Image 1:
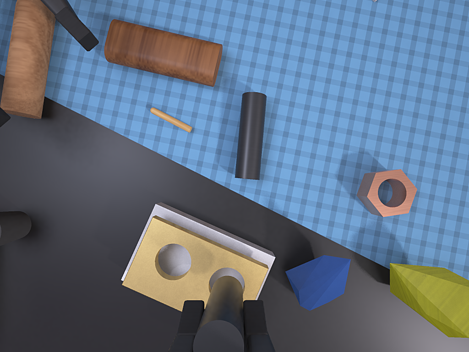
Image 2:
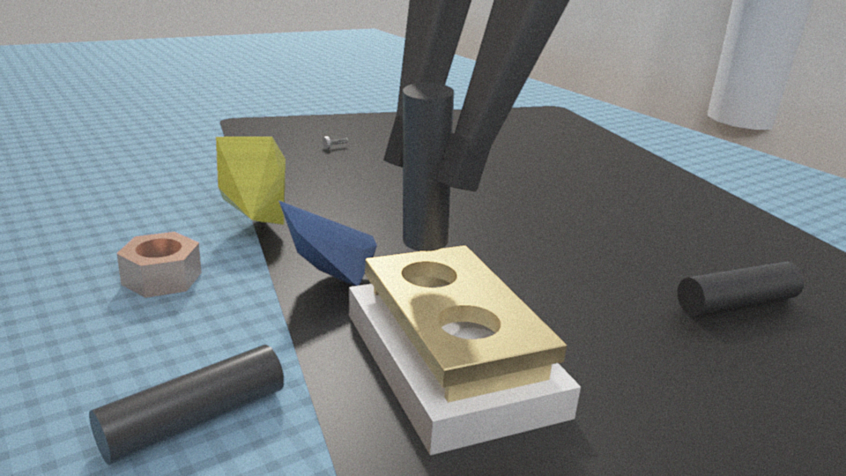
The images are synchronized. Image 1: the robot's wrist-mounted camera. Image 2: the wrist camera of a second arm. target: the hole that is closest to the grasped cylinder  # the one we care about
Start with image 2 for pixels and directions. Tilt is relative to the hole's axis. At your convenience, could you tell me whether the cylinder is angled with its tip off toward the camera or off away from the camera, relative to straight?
Away
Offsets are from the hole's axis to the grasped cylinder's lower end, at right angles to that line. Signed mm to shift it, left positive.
-2.5 mm
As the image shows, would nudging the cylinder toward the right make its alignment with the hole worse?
No
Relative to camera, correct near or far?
Far
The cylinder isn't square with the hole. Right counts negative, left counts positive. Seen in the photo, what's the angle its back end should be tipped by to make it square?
-2°
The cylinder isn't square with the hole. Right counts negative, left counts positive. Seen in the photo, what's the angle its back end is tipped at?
2°
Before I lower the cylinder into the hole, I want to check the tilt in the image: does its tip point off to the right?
Yes
